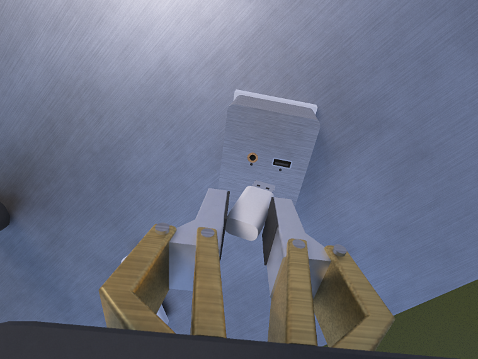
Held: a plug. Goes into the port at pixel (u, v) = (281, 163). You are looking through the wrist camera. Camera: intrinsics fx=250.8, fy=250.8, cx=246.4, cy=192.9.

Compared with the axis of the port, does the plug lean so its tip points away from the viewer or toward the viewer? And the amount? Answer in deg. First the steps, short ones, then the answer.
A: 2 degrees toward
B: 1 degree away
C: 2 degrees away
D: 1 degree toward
Tip at x=264, y=186
30 mm back along its center line: x=249, y=213
If it were straight, that would be at x=261, y=216
The difference has a component of 1.8 px toward the viewer
At about 1.71 px/mm, that's 1.8 / 1.71 = 1.1 mm
Its back end leans asin(1.1 / 30) = 2° that way, so its tip points away from the viewer
So: C

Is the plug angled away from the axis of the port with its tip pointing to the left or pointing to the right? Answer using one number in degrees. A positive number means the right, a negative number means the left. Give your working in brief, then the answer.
Tip at x=264, y=186
30 mm back along its center line: x=249, y=213
If it were straight, that would be at x=261, y=216
The difference has a component of 12.1 px to the left
At about 2.08 px/mm, that's 12.1 / 2.08 = 5.8 mm
Its back end leans asin(5.8 / 30) = 11° that way, so its tip points to the right
So: 11

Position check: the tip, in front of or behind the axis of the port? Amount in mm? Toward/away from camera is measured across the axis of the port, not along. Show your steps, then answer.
Tip at x=264, y=186, port at x=281, y=163
Gap along the axis ≈ 38.7 mm
Pushed straight in, it lands at x=267, y=159
Its miss has a component of 3.3 px toward the viewer
Scale that way ≈ 1.3 px/mm
Offset = 3.3 / 1.3 = 2.5 mm
So: 2.5 mm in front

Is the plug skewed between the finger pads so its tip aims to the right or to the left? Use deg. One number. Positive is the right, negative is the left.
17

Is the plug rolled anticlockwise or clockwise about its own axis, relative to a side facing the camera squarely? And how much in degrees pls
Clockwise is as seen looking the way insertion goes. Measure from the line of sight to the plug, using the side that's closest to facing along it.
14 degrees anticlockwise
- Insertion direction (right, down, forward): [0.11, -0.51, 0.86]
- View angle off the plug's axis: 30 degrees
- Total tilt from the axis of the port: 11 degrees
